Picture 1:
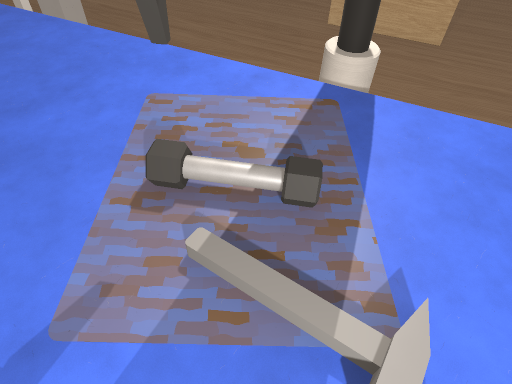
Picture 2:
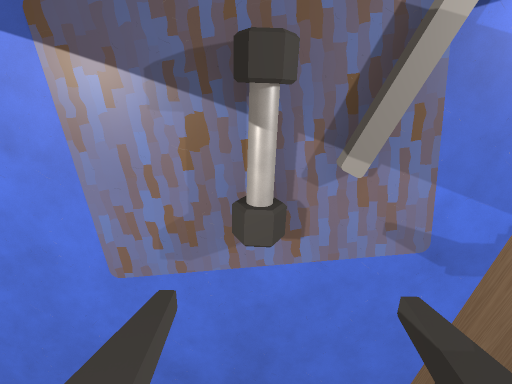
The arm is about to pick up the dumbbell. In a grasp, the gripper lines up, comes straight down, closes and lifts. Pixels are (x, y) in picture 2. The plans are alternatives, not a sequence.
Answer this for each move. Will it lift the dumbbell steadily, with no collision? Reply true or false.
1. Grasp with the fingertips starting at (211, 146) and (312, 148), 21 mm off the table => true
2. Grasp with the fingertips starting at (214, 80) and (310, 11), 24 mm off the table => false
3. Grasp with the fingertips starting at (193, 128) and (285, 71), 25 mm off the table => false
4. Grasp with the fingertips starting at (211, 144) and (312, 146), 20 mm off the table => true
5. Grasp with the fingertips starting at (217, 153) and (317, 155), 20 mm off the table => true
